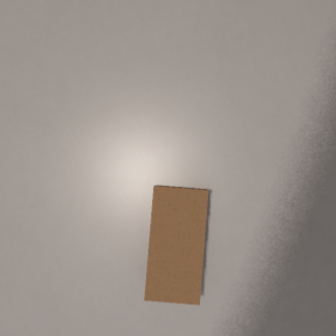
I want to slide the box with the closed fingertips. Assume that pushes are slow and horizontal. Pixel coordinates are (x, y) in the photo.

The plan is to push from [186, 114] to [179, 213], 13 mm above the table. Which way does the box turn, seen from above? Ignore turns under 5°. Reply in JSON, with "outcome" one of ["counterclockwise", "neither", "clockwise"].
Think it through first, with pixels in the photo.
In the photo, it goes mostly down.
The center of mass is at [176, 241].
The push's line passes through the center of mass.
Pushing down, through the center of mass, slides it with almost no turn.
Answer: {"outcome": "neither"}
